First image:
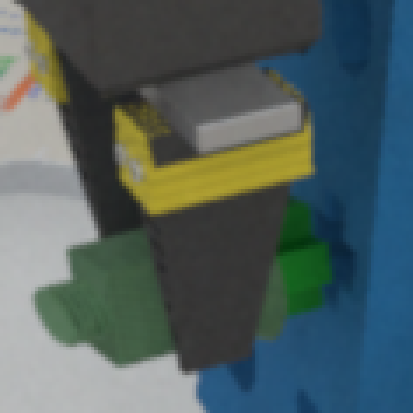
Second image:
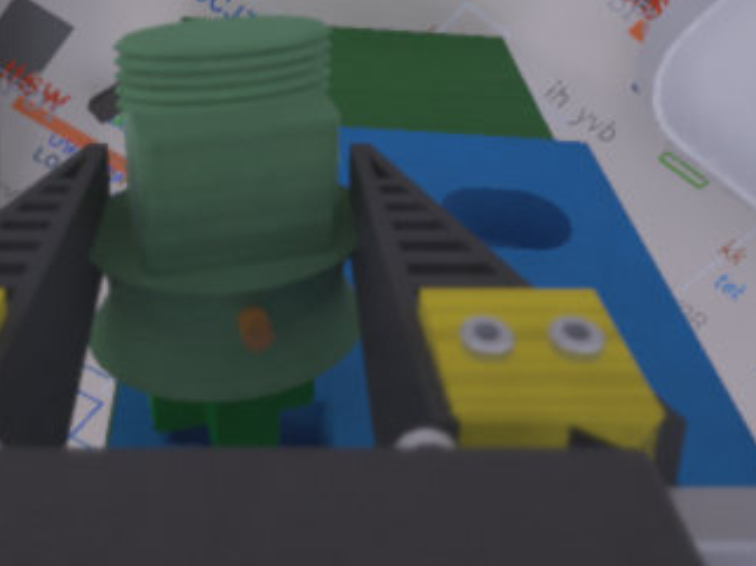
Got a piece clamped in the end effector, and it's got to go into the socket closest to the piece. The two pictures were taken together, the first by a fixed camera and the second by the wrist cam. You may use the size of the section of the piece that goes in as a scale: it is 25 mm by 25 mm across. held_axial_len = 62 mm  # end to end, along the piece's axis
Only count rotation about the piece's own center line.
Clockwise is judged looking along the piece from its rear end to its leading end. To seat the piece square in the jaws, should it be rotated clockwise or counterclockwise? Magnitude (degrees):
14° clockwise
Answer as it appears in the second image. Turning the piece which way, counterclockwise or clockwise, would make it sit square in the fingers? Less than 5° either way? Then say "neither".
clockwise
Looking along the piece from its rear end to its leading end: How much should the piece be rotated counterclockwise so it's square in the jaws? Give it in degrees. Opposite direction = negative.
-14
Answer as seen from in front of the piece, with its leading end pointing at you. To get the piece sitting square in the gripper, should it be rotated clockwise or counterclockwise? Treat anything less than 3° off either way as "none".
counterclockwise
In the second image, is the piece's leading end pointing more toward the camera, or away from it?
away
